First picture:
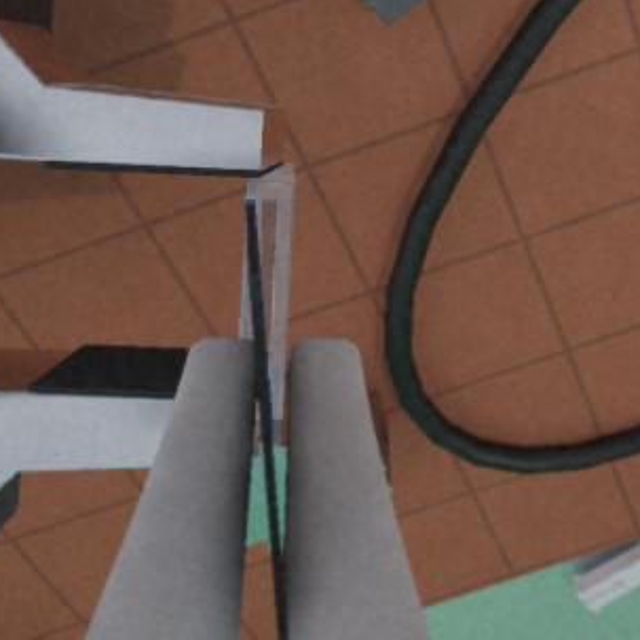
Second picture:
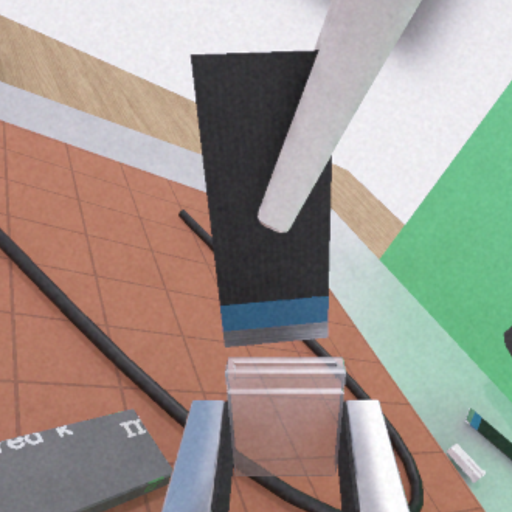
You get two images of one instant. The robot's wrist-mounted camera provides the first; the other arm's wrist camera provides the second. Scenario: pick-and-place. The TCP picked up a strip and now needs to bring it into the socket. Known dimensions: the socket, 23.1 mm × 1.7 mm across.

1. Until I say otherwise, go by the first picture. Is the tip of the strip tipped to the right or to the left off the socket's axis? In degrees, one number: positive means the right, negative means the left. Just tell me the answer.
-2
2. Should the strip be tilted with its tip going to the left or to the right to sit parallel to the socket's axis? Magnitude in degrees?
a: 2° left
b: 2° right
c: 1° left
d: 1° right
b
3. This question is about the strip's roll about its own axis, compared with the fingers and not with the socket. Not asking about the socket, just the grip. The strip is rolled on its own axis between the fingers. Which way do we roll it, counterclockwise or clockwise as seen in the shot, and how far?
Clockwise, 8°
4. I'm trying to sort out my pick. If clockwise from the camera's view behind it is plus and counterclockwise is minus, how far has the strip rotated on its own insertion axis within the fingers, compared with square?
-8°
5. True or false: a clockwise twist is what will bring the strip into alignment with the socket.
True
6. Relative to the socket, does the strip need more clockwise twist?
Yes.
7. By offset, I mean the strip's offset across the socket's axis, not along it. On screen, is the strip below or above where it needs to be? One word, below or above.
above
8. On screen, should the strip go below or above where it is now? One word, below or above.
below
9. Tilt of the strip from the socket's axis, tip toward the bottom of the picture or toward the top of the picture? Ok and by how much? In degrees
Down, 1°
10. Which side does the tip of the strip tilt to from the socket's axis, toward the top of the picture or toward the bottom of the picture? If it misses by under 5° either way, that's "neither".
neither
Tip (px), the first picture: [258, 298]
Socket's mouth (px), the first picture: [264, 302]
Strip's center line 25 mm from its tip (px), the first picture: [261, 353]
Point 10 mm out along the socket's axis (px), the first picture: [262, 323]
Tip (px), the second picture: [276, 341]
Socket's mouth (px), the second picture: [285, 363]
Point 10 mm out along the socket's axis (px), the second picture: [285, 326]
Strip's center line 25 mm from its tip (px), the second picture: [271, 228]
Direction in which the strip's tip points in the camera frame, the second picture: [0.03, 0.83, 0.56]
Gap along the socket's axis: 6.6 mm
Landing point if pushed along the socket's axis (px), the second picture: [276, 365]
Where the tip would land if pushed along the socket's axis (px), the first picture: [260, 286]
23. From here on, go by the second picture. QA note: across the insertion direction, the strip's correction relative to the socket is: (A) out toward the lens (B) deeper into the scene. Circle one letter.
B
